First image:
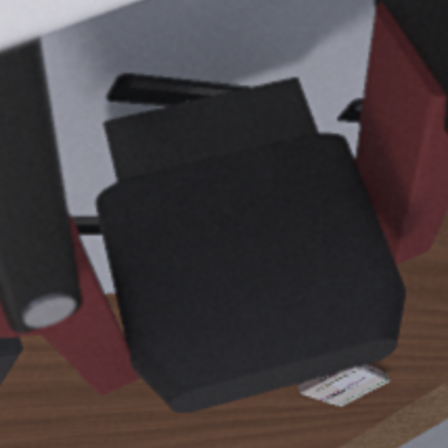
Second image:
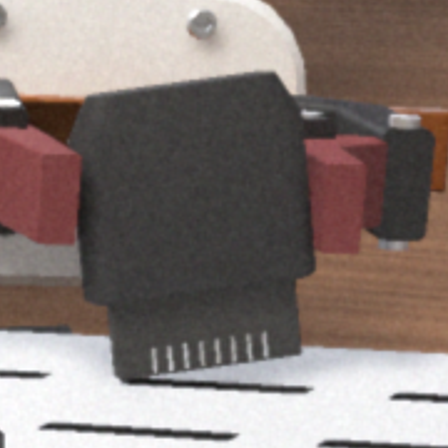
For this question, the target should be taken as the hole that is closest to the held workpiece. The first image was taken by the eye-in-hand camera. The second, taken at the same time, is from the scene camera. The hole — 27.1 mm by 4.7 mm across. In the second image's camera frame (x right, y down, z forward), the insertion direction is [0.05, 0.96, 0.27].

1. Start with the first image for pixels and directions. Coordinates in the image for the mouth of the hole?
(203, 95)
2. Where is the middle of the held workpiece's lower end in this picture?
(202, 107)
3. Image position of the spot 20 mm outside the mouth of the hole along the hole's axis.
(252, 215)
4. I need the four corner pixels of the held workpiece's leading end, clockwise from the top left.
(101, 119), (298, 74), (298, 94), (107, 139)
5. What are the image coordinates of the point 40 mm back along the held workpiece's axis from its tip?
(284, 372)
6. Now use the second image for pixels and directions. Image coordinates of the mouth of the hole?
(216, 385)
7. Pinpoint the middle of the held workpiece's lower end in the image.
(207, 366)
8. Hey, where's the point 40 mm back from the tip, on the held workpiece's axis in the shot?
(181, 86)
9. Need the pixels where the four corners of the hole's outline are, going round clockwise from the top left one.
(120, 383), (132, 377), (313, 387), (302, 394)
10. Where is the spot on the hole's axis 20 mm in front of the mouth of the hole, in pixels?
(215, 247)
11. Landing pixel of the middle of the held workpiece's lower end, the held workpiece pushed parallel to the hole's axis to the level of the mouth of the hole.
(207, 384)
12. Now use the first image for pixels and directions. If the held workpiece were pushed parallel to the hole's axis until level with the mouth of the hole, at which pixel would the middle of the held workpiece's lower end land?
(196, 91)
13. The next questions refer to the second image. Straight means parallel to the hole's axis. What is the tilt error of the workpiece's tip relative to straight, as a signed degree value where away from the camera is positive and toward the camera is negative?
-2°
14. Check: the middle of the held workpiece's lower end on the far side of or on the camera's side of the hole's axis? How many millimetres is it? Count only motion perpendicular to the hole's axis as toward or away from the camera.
Far side, 1.1 mm
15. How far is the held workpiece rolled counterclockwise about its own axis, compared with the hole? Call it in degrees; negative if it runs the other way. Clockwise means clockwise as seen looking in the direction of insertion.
33
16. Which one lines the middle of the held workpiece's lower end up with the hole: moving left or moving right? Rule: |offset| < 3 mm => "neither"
neither
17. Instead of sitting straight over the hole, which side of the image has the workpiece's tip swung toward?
Right
